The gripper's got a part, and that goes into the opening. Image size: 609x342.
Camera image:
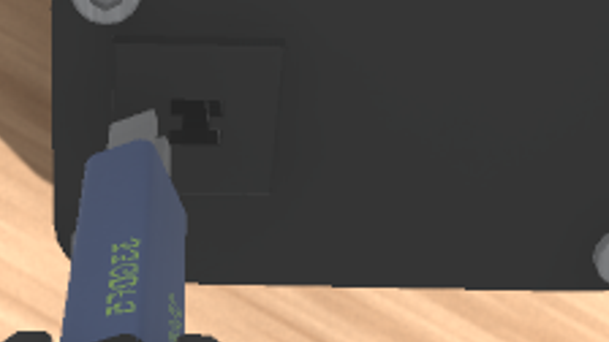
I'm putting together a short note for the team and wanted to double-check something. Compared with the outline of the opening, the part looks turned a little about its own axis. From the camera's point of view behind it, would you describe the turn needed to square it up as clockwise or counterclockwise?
Clockwise

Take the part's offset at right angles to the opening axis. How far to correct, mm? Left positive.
-6 mm

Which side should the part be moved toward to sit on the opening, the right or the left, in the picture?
right

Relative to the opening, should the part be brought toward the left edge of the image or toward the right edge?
It should be brought toward the right edge.

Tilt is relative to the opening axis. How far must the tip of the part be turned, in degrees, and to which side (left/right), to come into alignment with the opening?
2 degrees, left

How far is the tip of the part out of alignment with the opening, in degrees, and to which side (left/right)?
2 degrees, right
